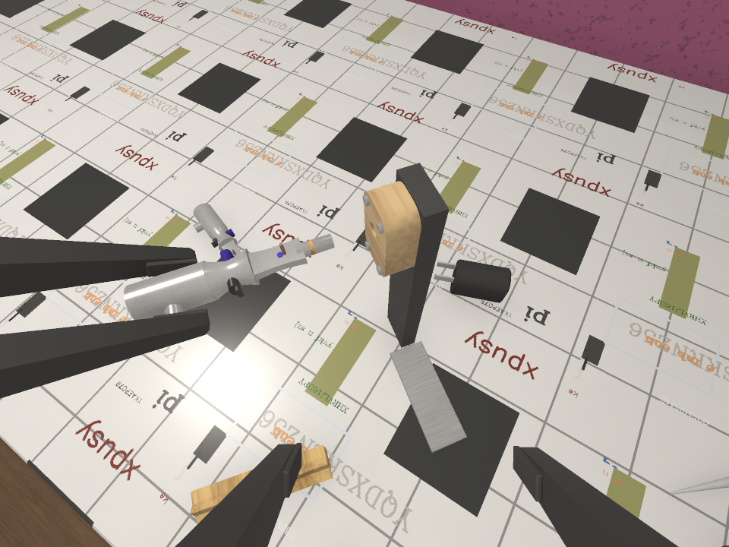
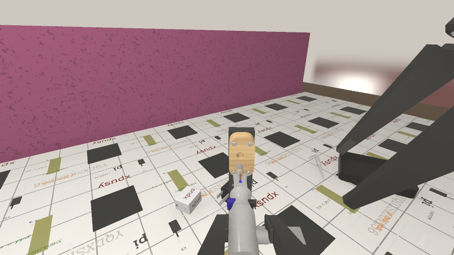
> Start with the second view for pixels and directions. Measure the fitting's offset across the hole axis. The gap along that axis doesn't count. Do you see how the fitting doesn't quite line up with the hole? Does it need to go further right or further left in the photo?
It needs to go further right.
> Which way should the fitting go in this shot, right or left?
It should go right.
